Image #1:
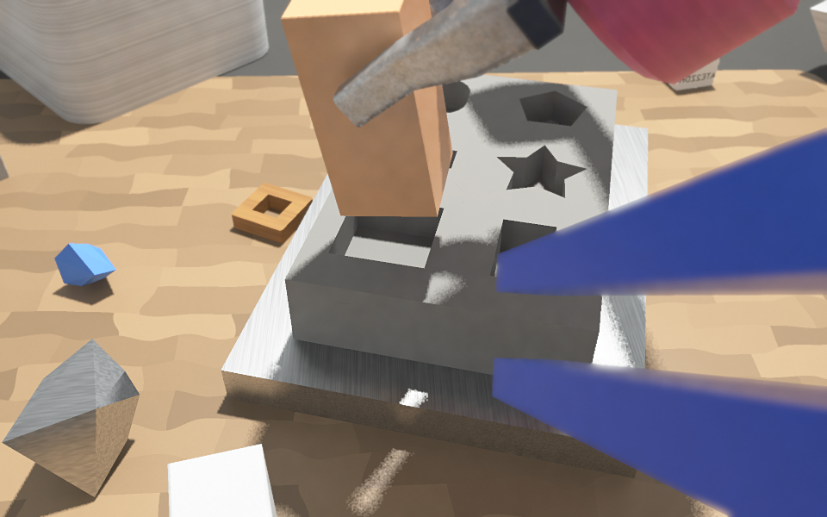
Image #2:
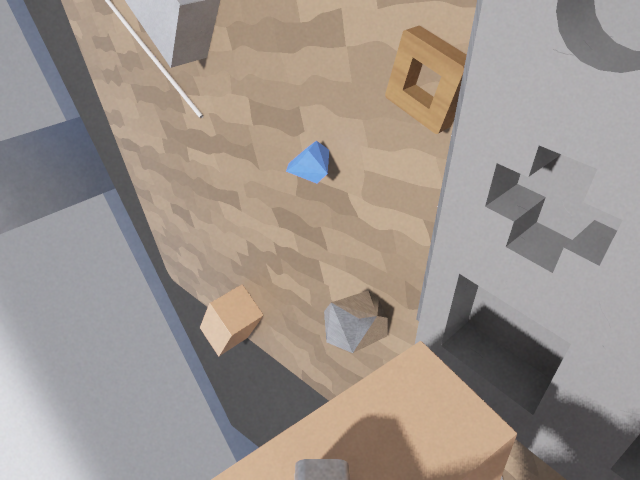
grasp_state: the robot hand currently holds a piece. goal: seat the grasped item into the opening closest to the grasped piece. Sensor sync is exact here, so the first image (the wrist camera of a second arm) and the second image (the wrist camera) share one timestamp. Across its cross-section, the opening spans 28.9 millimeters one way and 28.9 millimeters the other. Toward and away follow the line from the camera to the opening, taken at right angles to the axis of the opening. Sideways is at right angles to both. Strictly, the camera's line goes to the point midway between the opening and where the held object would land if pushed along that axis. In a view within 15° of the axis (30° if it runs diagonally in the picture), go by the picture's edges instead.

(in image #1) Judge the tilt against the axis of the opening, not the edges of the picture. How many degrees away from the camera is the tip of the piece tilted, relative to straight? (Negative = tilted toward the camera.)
3.1°
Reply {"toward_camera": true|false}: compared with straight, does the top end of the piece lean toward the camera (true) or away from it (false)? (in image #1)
{"toward_camera": true}
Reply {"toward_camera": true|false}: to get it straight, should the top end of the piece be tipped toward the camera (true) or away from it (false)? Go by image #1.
{"toward_camera": false}
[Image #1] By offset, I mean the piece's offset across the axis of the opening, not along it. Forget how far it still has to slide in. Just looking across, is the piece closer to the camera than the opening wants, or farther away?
closer
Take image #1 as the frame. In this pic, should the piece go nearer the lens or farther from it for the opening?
Farther
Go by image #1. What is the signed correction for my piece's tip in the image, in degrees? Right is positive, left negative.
-9.5°
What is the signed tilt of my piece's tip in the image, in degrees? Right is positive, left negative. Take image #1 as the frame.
9.5°
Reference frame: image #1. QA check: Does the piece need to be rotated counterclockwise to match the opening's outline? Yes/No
No
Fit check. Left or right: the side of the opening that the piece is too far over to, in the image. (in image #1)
Right
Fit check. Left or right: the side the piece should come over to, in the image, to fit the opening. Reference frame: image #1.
Left
